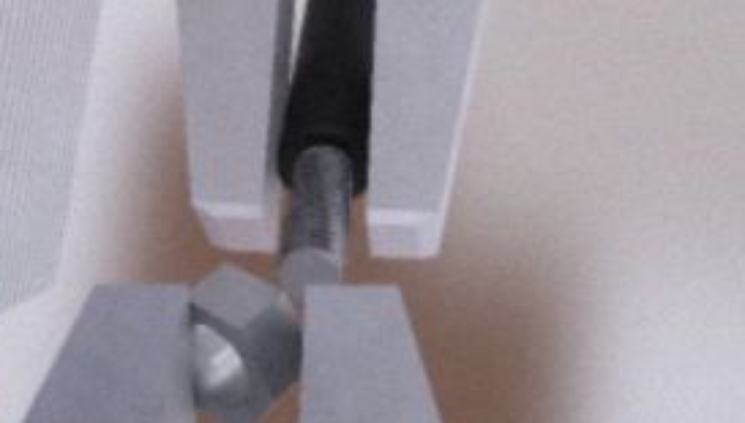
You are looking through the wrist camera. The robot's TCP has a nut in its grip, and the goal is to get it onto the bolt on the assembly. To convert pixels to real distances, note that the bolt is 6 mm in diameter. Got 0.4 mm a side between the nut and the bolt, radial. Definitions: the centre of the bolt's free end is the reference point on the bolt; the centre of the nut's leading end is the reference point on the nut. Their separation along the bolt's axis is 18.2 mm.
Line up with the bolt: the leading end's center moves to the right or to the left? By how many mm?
3.4 mm right
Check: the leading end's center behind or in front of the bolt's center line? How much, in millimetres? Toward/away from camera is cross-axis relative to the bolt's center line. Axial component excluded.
9.8 mm in front
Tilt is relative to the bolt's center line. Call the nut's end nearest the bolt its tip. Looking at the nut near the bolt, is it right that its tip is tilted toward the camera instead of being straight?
Yes
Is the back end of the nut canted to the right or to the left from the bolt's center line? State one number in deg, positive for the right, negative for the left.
-33
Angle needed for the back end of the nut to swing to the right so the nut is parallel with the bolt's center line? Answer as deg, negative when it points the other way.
+33
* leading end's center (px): (259, 327)
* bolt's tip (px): (309, 277)
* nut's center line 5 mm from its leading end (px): (214, 365)
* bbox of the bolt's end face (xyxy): [277, 250, 341, 304]
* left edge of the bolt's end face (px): (276, 272)
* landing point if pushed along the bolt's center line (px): (285, 179)
